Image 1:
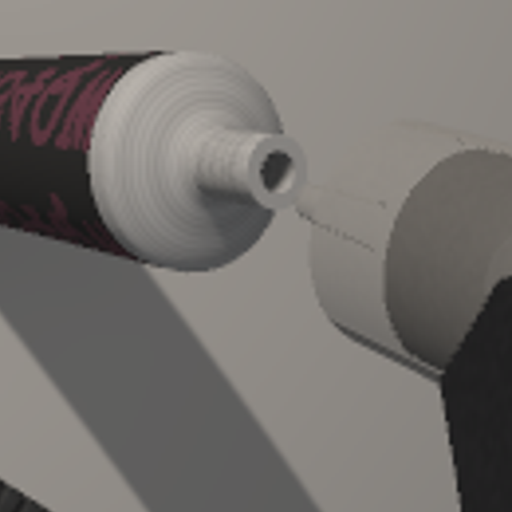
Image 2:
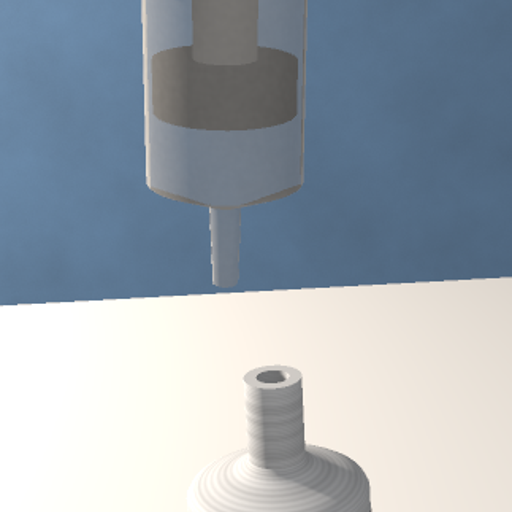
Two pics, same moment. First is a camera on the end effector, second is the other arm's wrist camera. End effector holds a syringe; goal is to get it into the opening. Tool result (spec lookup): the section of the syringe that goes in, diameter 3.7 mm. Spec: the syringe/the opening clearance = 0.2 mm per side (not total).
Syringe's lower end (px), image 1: (307, 201)
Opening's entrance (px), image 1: (278, 172)
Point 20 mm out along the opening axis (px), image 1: (406, 188)
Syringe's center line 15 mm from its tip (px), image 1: (416, 241)
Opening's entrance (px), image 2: (272, 376)
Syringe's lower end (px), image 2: (225, 282)
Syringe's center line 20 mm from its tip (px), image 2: (225, 118)
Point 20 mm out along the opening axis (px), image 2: (264, 222)
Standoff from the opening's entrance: 14 mm
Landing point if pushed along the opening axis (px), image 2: (232, 393)
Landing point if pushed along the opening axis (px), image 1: (222, 188)
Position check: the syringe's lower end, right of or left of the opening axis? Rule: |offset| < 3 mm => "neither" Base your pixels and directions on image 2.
Left
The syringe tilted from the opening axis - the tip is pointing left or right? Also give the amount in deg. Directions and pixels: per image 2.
3.3° left
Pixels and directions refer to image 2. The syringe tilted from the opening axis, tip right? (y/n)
No
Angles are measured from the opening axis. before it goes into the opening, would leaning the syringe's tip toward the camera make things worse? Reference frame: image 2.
no
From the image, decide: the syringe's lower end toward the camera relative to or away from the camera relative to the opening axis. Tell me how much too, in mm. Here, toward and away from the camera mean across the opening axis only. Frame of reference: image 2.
4 mm toward
